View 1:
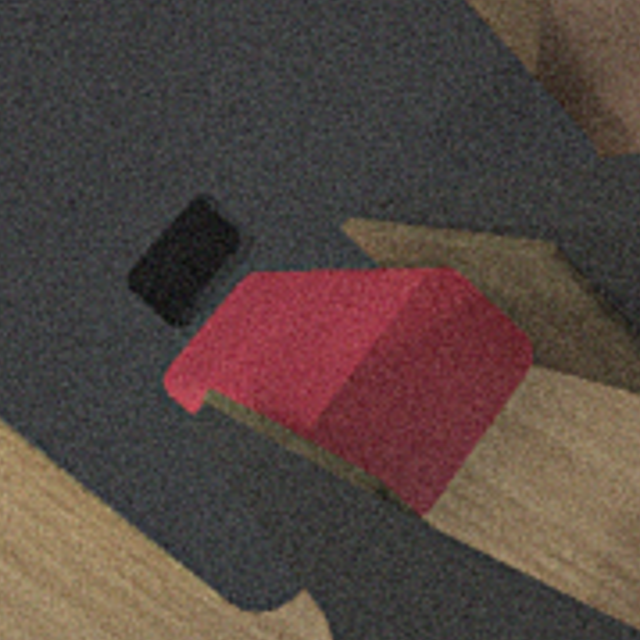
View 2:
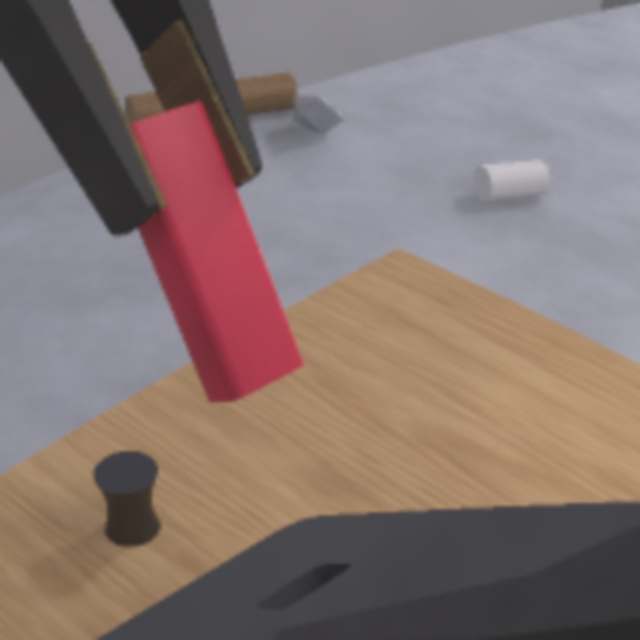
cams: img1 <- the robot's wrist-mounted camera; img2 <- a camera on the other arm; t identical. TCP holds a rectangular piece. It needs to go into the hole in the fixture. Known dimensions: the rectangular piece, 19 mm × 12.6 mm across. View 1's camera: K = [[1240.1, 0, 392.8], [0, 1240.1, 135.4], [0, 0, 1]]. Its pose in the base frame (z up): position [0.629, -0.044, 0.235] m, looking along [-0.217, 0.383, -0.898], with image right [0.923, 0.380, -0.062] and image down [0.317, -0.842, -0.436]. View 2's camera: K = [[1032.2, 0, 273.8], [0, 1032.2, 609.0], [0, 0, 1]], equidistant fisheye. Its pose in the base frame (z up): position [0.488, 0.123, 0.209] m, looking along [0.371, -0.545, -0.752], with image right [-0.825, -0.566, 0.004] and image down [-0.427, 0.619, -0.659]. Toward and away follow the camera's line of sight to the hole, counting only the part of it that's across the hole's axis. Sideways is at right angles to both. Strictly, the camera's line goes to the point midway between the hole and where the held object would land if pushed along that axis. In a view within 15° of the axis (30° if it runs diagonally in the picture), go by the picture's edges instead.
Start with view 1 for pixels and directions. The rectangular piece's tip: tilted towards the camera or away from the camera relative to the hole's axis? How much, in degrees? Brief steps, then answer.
If it were straight, the rectangular piece would be seen about 21° from end-on
It's seen about 16° from end-on
Its rear end leans 21 - 16 = 5° towards the camera, so its tip points away from the camera
So: 5° away
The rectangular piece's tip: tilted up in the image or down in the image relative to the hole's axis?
down
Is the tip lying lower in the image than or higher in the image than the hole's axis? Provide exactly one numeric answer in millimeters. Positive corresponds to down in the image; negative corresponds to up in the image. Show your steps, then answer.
Tip at [244, 354], hole at [192, 260]
Gap along the axis ≈ 41.1 mm
Pushed straight in, it lands at [156, 318]
Its miss has a component of 65.7 px down in the image
Scale that way ≈ 6.5 px/mm
Offset = 65.7 / 6.5 = 10.1 mm
So: 10.1
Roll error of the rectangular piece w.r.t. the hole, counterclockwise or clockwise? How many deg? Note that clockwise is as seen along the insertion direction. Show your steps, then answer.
Across its tip, its midline runs from [194, 415] to [291, 296]
Matched to the hole, that would run from [194, 415] to [291, 296]
So it's rolled about 0°
So: 0°
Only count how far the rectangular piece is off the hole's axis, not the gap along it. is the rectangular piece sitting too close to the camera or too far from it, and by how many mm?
too close to the camera, 2.4 mm
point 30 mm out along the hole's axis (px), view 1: [257, 276]
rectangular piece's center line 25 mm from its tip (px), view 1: [306, 367]
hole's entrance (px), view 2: [302, 586]
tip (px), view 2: [256, 383]
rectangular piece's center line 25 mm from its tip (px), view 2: [211, 269]
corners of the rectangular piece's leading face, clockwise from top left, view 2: [204, 403], [274, 366], [309, 363], [237, 401]
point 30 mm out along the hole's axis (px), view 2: [243, 453]
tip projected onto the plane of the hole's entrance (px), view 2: [334, 562]
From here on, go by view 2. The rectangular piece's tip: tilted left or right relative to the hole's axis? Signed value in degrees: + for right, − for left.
-2
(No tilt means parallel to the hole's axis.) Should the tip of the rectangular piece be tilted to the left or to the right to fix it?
The tip should be tilted to the right.
